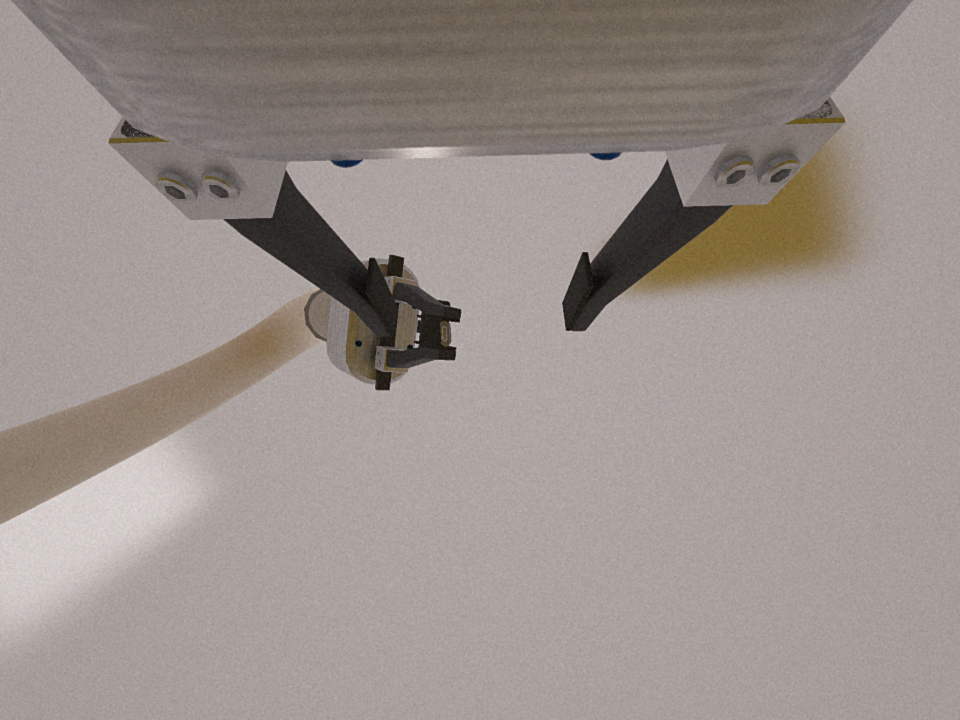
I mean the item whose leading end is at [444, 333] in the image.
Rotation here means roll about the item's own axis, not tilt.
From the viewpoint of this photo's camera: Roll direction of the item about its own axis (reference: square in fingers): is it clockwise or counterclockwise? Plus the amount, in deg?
11.3 degrees counterclockwise
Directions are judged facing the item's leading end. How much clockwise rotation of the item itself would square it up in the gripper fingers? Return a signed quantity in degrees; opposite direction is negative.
11.3
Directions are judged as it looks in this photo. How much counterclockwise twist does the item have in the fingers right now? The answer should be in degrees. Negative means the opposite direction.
11.3
